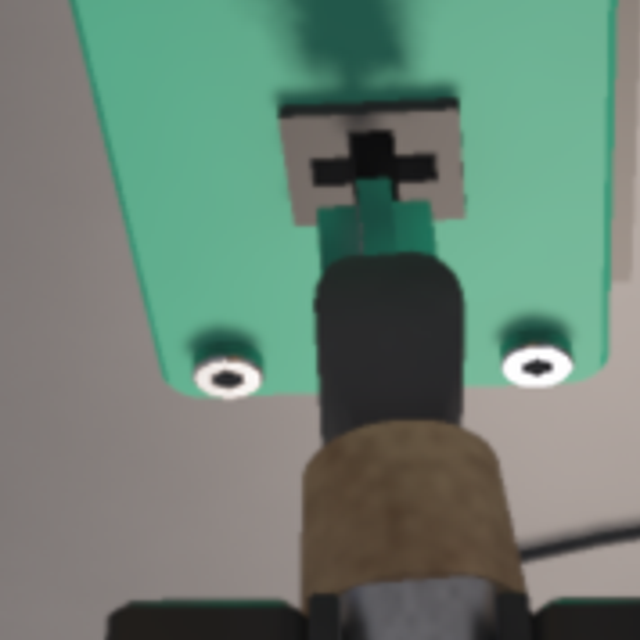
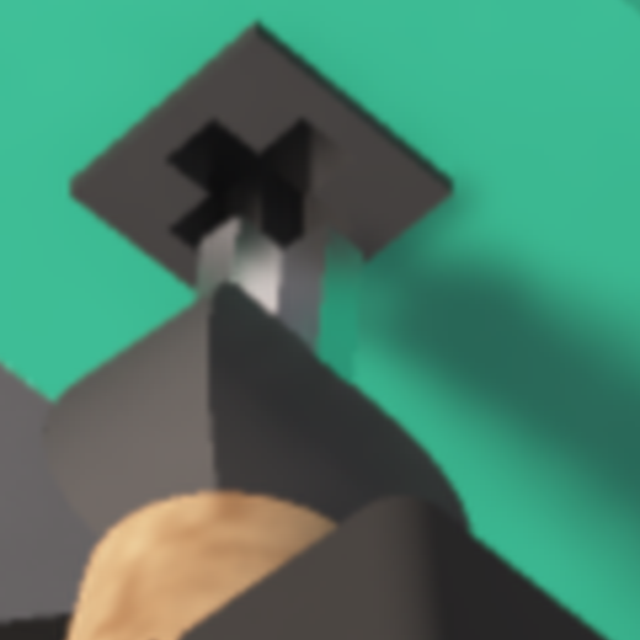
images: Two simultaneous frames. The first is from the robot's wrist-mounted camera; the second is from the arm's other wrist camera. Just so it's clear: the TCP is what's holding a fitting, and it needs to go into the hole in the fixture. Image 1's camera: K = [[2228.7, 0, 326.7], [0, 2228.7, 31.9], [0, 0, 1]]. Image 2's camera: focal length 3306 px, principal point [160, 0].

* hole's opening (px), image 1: [373, 170]
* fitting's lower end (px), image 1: [373, 212]
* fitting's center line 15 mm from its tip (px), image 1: [393, 410]
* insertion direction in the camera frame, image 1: [0.01, -0.75, 0.66]
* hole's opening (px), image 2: [259, 194]
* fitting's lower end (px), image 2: [281, 276]
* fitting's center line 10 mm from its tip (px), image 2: [263, 438]
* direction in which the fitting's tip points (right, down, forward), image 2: [0.10, -0.58, 0.81]
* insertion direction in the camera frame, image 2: [0.04, -0.54, 0.84]
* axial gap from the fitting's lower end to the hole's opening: 4.5 mm
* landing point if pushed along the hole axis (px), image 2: [281, 212]
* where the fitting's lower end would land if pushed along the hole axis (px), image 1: [372, 157]
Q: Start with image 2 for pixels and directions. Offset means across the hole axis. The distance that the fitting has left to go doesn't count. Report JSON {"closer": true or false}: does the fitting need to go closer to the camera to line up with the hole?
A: {"closer": true}
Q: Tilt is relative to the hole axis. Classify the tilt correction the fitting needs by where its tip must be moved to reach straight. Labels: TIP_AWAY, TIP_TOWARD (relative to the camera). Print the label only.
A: TIP_AWAY
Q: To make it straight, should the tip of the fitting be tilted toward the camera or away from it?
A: The tip should be tilted 3° away from the camera.
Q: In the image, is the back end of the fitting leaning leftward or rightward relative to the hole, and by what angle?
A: Leftward, 3°
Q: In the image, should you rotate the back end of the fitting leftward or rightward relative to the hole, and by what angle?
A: Rightward, 3°
